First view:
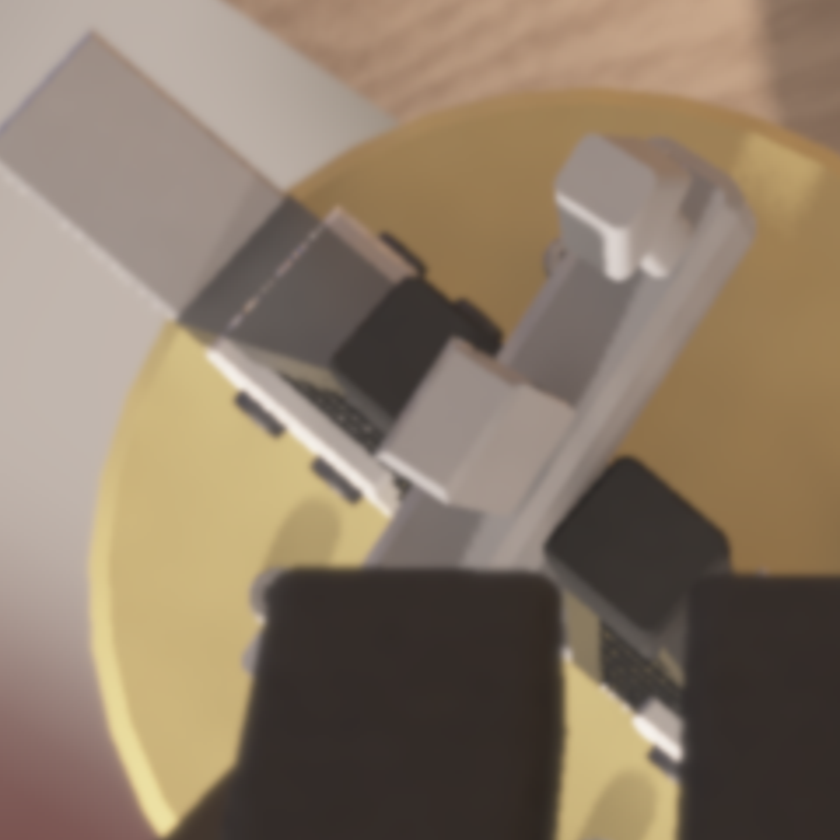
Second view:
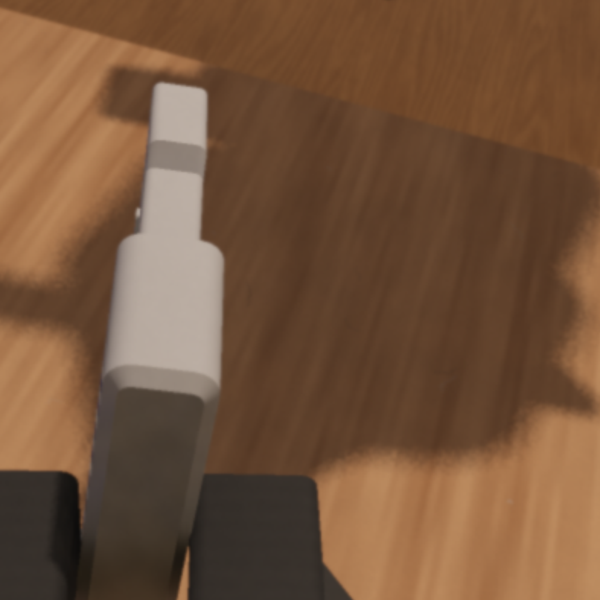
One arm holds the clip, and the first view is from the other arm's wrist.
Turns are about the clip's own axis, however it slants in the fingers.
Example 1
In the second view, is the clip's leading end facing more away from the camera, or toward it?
away
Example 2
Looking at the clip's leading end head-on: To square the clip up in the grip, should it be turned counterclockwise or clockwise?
clockwise
